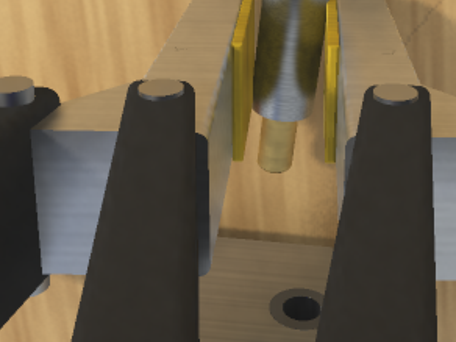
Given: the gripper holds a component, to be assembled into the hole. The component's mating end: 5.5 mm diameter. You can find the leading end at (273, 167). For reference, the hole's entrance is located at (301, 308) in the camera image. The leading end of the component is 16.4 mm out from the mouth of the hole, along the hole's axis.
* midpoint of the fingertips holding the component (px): (289, 41)
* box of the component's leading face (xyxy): [261, 160, 285, 173]
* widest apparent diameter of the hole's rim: 39 px
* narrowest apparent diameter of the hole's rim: 24 px
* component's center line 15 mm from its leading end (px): (284, 82)
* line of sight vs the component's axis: 58°
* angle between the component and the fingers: 86°
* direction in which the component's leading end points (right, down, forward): [-0.13, 0.91, 0.39]
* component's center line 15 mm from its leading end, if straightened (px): (280, 79)
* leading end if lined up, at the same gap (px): (310, 214)
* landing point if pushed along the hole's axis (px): (266, 255)
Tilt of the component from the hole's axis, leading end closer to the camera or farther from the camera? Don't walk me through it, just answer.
farther
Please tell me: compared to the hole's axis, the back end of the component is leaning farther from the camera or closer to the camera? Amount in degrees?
3° closer
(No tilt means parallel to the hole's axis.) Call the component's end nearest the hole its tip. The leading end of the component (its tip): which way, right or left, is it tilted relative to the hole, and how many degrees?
Left, 3°
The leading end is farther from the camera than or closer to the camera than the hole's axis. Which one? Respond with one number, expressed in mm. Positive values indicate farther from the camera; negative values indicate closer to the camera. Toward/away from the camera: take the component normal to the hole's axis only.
13.0
